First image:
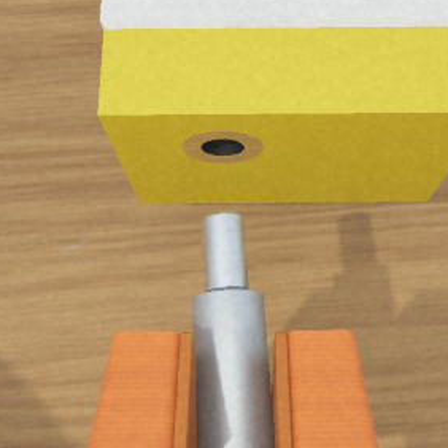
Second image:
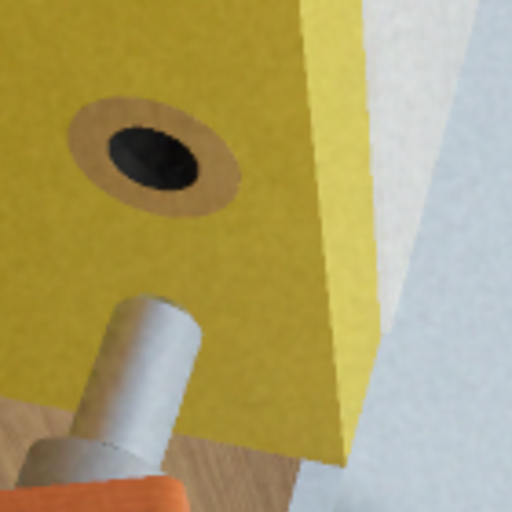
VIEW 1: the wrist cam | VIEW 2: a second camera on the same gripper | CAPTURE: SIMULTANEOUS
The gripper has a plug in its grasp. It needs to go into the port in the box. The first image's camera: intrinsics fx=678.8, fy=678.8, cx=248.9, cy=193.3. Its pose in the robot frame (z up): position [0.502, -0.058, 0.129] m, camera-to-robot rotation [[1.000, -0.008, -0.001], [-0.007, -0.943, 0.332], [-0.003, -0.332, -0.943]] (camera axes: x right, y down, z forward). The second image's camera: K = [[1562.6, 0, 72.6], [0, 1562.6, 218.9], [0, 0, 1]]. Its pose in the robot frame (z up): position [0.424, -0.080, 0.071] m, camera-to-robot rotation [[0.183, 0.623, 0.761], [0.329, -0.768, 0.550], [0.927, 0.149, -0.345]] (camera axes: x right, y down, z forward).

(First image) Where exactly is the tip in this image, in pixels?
(222, 214)
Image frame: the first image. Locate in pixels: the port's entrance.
(222, 147)
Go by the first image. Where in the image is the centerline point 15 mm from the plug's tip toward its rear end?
(229, 329)
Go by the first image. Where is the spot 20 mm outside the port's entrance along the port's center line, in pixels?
(221, 286)
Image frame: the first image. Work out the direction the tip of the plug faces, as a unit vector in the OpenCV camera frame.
[-0.07, -0.94, 0.33]
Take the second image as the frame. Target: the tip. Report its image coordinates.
(161, 312)
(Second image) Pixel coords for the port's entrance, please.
(153, 159)
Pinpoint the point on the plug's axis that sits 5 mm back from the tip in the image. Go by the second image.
(136, 384)
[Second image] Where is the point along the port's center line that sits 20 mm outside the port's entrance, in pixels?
(47, 421)
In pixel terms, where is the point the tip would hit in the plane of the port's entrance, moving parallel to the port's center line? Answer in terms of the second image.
(214, 169)
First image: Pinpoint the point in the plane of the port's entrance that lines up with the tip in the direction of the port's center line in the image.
(222, 135)
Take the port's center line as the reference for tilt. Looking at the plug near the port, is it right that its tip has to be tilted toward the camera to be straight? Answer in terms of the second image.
No
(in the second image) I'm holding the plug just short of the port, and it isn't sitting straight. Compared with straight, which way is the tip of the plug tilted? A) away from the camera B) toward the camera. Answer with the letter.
B
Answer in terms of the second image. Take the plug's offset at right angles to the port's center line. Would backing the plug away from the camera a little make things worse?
No
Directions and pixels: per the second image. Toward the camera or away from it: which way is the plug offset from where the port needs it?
Toward
